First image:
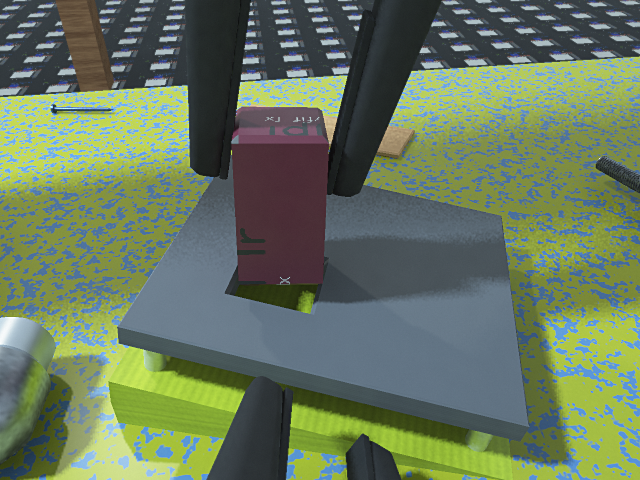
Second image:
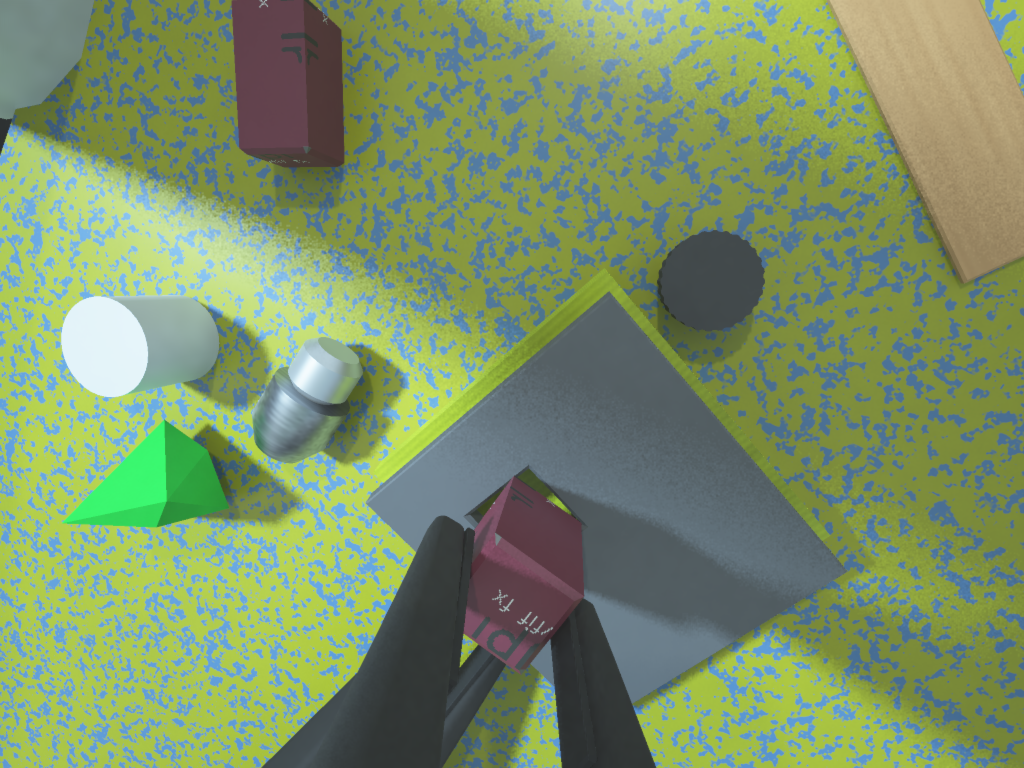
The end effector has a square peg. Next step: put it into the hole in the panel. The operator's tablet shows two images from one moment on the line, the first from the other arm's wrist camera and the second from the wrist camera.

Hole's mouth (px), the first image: (279, 274)
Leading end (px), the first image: (280, 264)
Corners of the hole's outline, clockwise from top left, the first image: (252, 242), (325, 259), (310, 310), (229, 291)
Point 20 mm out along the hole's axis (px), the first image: (289, 207)
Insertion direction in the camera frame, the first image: [-0.15, 0.78, 0.61]
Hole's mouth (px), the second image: (525, 521)
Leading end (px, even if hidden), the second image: (524, 528)
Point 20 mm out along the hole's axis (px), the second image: (519, 572)
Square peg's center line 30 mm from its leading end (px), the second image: (511, 592)
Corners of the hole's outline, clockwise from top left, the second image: (469, 516), (528, 470), (582, 526), (522, 570)
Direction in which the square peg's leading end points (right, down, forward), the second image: [0.10, -0.14, 0.98]
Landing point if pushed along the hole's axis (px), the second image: (525, 521)
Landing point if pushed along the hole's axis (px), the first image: (279, 274)

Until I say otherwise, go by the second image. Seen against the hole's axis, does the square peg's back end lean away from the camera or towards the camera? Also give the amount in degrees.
Towards, 9 deg

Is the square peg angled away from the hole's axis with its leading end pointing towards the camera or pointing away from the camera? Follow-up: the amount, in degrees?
Away, 9 deg

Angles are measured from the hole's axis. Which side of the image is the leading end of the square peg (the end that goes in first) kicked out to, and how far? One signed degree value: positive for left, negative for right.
-2°

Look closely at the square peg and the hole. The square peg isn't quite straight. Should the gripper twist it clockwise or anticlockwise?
clockwise

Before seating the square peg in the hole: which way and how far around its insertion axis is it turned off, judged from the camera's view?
counterclockwise 14°

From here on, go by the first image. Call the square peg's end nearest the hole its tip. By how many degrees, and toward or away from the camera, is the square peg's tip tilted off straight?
6 degrees, toward the camera.

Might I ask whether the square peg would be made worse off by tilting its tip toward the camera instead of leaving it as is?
Yes
